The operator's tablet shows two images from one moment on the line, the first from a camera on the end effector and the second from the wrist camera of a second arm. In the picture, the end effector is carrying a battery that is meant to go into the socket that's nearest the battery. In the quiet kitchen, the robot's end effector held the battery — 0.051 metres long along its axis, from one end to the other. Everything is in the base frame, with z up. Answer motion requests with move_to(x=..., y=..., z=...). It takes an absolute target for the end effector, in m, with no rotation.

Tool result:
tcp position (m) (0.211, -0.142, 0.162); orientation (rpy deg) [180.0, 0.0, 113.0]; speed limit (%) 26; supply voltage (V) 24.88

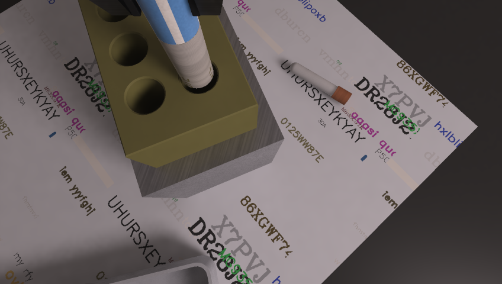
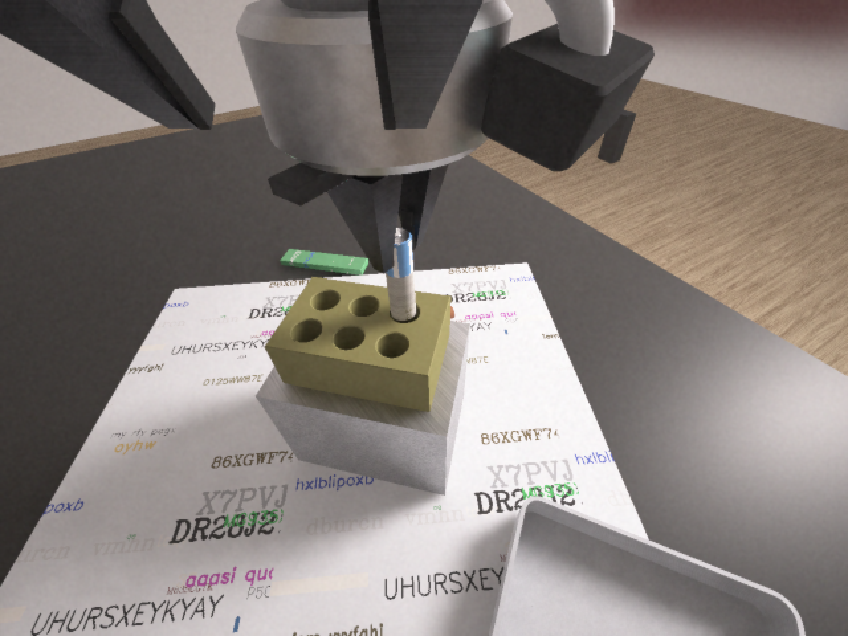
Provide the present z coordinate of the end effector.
0.162
